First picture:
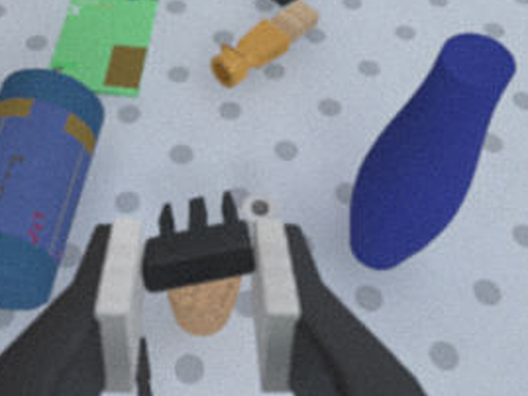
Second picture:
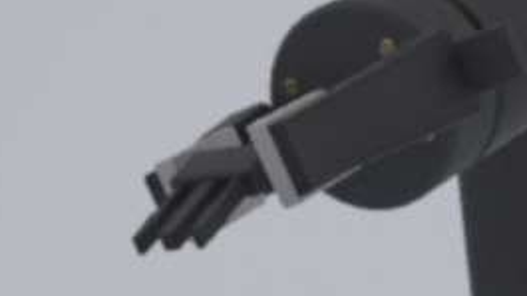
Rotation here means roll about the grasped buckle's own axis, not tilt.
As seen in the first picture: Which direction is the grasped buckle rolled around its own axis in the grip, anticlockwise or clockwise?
Anticlockwise

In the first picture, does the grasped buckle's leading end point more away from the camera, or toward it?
Away
